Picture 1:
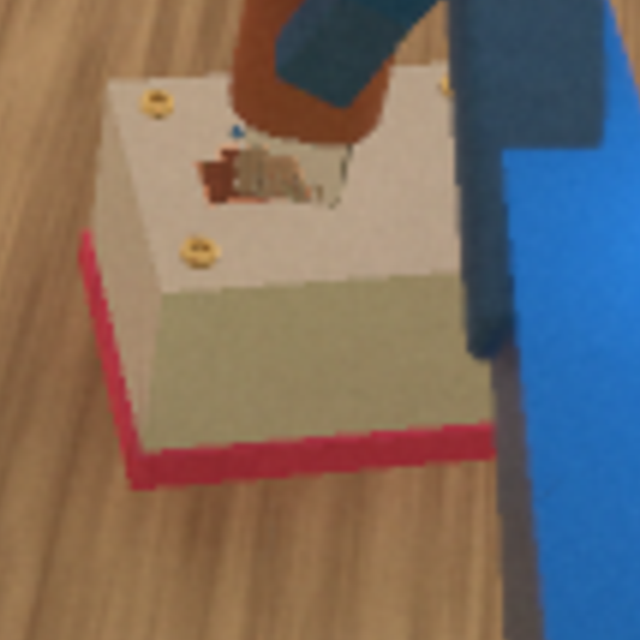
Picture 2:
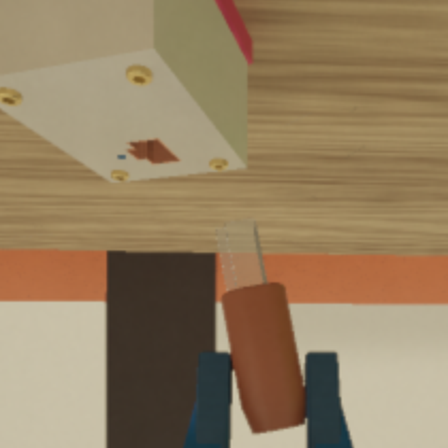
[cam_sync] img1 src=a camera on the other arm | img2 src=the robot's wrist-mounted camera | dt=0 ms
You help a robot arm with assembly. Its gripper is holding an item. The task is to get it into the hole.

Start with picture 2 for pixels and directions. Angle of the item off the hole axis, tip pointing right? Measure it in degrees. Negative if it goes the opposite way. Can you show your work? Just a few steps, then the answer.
Tip at (239,227)
30 mm back along its center line: (264,357)
If it were straight, that would be at (240,360)
The difference has a component of 24.2 px right
At about 4.46 px/mm, that's 24.2 / 4.46 = 5.4 mm
Its rear end leans asin(5.4 / 30) = 10° that way, so its tip points left
Answer: -10
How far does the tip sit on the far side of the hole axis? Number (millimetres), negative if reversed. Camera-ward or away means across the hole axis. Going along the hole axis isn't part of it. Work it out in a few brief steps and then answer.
Picture 2: tip at (239,227), hole at (155,152)
Picture 1: tip at (288,178), hole at (252,180)
Let g be the gap along the axis, d the offset away from picture 2's camera, and s the offset to the right in picture 2
s ≈ 19.1 mm
In picture 2 it looks 14.5 mm out along the axis: 0.92 g + 0.39 d - 0.03 s = 14.5
In picture 1 it looks 3.9 mm across the axis (right is positive): -1.0 d - 0.07 s = 3.9
Solving: g = 18.6 mm, d = -5.2 mm
Answer: -5.2
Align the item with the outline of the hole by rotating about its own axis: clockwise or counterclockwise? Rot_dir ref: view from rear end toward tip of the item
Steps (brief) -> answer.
Across its tip, its midline runs from (220,230) to (259,224)
Matched to the hole, that would run from (221,232) to (258,222)
So it's rolled about 18° clockwise
Answer: counterclockwise
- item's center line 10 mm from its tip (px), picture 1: (299,121)
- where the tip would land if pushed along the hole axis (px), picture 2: (239,146)
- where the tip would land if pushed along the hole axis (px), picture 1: (268,297)
